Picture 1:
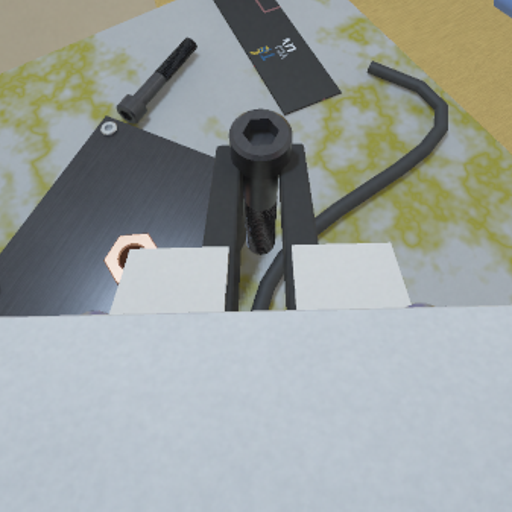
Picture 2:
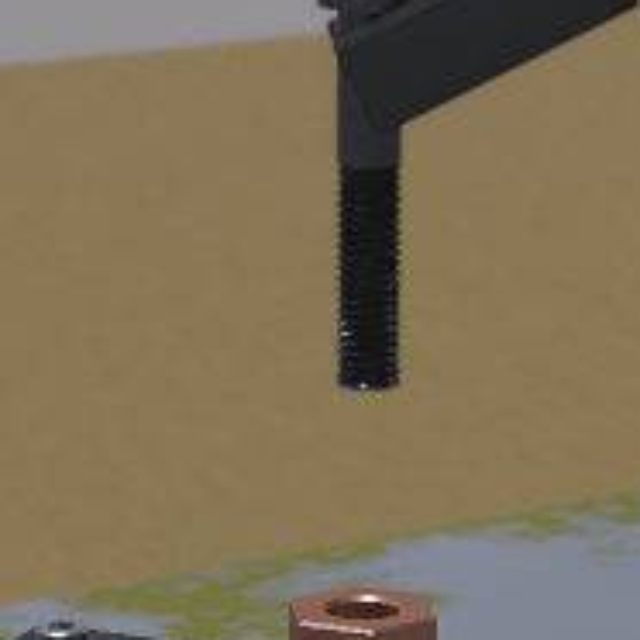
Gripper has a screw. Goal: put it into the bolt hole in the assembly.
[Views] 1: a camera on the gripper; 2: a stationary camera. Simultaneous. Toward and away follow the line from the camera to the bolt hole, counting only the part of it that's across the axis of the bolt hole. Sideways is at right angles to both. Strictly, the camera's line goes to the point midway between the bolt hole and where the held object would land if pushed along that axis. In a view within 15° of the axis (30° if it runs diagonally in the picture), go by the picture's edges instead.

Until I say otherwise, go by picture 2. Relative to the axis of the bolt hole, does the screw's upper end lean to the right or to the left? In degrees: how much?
0 degrees

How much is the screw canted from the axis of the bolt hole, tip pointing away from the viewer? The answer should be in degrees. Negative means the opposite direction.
-1

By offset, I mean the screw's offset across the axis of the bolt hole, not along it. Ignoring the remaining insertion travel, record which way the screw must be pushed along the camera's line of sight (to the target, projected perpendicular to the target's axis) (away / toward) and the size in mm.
Toward, 39.5 mm
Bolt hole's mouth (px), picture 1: (132, 257)
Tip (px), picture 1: (260, 242)
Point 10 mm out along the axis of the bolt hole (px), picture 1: (124, 244)
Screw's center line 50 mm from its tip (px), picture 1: (260, 140)
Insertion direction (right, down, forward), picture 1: [0.02, 0.55, 0.84]
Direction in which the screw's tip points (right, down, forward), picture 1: [0.00, 0.55, 0.84]
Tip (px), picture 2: (368, 384)
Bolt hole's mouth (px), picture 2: (363, 607)
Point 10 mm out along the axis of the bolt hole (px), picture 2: (363, 521)
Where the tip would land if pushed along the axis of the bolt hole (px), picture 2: (367, 510)
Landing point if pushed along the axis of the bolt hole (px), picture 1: (262, 262)

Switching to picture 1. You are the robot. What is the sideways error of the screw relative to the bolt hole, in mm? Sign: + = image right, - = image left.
+36.0 mm

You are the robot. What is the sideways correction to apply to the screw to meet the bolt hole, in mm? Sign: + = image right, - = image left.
-36.0 mm
